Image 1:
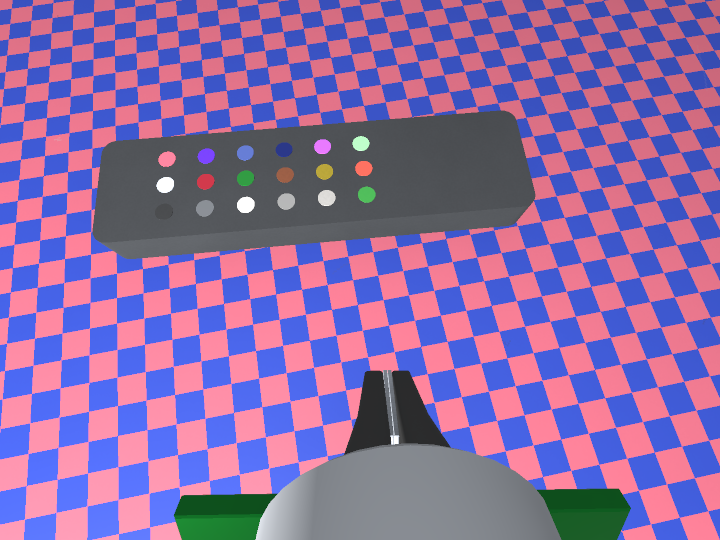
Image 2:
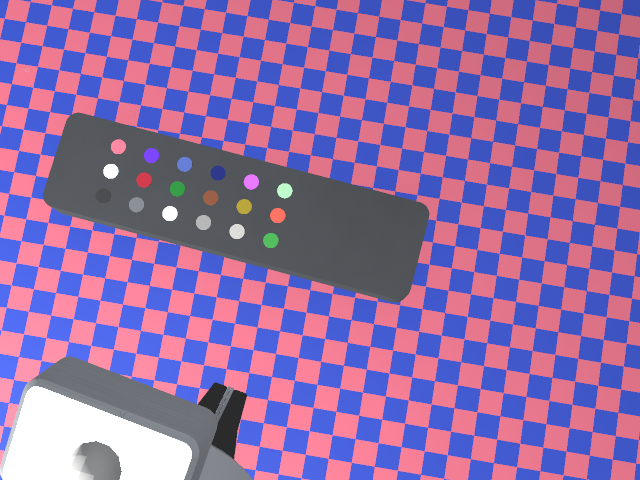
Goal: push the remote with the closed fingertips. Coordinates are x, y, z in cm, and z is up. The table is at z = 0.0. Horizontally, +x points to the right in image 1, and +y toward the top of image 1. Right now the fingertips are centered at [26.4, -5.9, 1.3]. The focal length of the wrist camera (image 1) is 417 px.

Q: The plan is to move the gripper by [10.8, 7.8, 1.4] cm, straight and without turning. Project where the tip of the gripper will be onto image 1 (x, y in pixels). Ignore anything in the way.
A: [664, 169]

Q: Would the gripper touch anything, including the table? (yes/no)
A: no

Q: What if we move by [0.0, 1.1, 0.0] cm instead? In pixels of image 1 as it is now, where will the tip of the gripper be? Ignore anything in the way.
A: [386, 350]

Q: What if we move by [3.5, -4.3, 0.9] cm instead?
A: [508, 523]

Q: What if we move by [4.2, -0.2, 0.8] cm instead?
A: [514, 386]
